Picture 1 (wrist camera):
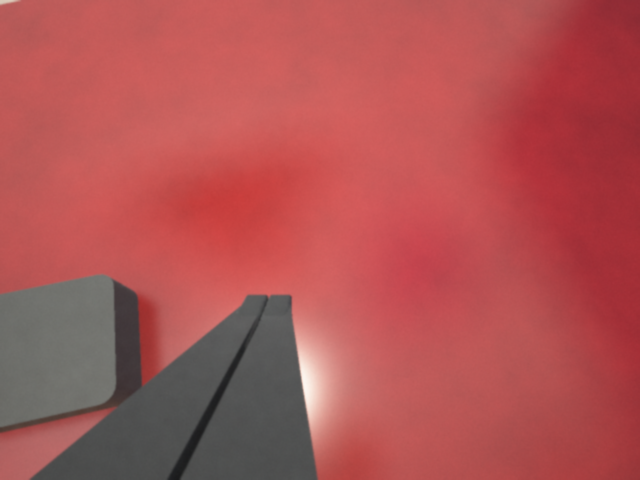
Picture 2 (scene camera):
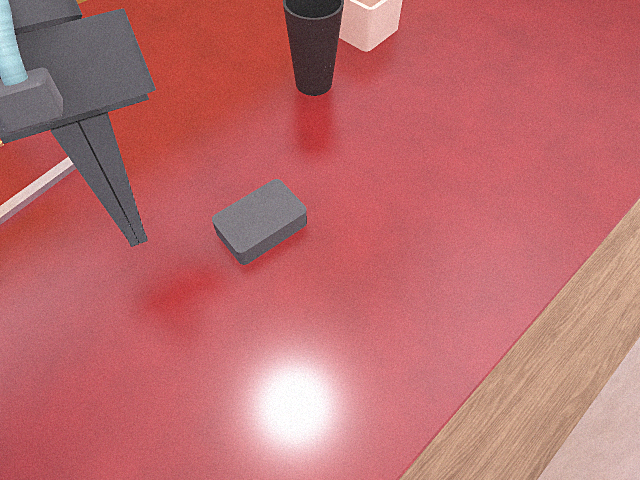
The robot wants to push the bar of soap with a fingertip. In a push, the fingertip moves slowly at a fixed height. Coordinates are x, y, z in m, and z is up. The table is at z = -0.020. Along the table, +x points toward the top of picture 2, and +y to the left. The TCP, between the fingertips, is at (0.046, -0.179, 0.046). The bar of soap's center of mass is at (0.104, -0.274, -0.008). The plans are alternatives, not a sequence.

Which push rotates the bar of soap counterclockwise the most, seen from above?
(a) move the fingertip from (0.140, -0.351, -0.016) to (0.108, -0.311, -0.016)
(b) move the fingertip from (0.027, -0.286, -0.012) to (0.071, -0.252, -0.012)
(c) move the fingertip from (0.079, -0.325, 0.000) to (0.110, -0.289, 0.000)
(c)
